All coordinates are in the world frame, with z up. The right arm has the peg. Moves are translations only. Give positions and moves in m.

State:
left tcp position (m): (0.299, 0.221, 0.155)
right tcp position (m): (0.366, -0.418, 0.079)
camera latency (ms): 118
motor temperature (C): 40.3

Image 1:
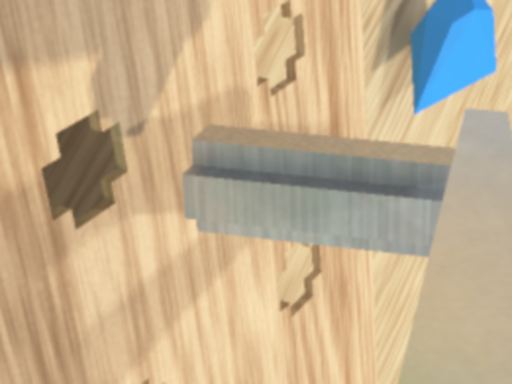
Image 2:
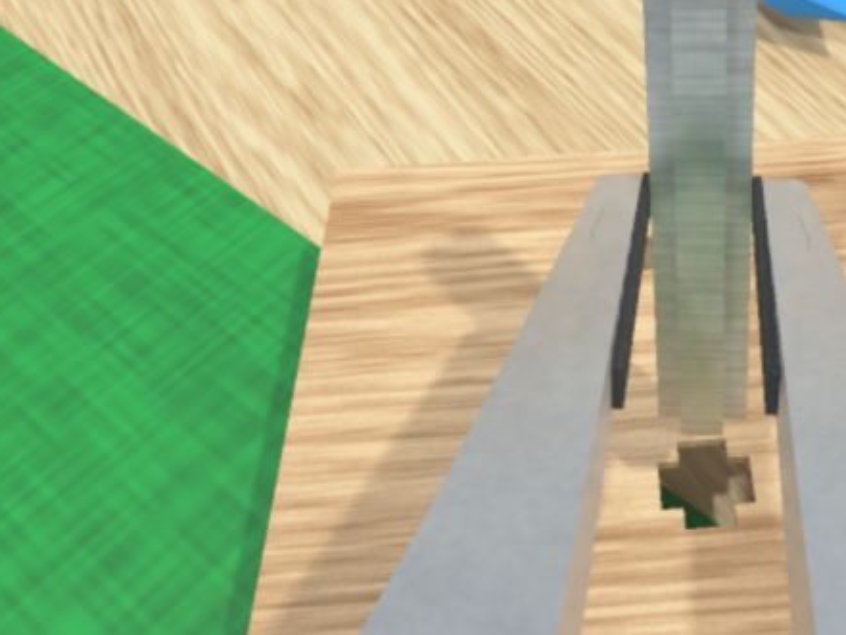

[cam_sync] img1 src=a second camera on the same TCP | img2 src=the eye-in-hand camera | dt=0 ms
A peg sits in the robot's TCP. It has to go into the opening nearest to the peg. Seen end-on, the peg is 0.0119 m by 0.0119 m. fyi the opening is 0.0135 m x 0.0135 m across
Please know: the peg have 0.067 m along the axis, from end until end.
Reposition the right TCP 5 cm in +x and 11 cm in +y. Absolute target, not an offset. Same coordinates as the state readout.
(0.416, -0.308, 0.079)
